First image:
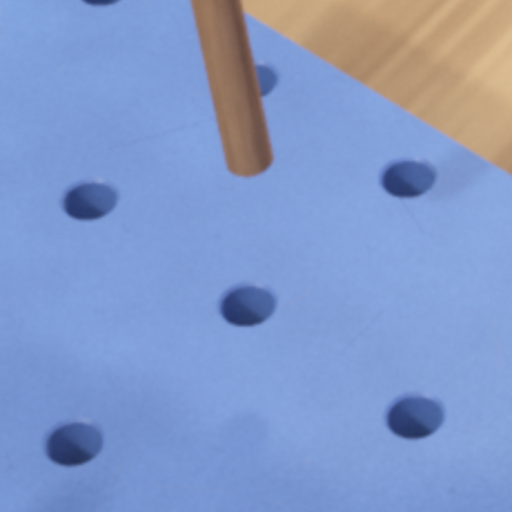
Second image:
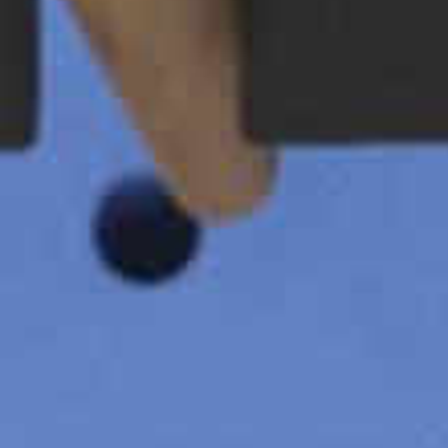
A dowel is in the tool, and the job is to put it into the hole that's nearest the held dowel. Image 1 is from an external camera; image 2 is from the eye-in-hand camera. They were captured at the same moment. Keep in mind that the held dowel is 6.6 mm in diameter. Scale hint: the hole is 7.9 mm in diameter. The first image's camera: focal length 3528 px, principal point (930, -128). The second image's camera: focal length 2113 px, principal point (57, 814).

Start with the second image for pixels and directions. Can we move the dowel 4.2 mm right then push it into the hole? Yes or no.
No. That move goes the wrong way. Swing the dowel's rear end 5 degrees right, pivoting on its lower end. Shift the dowel 4.2 mm left. Then slide it straight in.
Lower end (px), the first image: (250, 164)
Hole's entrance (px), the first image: (247, 304)
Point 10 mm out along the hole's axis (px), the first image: (241, 256)
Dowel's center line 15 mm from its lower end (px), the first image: (233, 82)
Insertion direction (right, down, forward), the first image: [-0.04, 0.76, 0.65]
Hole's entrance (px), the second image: (147, 228)
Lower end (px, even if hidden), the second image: (221, 166)
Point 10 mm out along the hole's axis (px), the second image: (148, 210)
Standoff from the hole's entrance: 30.9 mm
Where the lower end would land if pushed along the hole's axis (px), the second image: (205, 231)
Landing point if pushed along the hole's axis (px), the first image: (269, 316)
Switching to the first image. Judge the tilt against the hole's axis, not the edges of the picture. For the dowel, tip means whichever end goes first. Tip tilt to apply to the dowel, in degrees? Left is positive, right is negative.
+4°
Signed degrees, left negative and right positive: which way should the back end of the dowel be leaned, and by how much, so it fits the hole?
+4°
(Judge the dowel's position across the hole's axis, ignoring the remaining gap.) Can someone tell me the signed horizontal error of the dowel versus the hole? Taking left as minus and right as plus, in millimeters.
+2.9 mm
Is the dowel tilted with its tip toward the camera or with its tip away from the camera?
It's tilted 4° with its tip toward the camera.
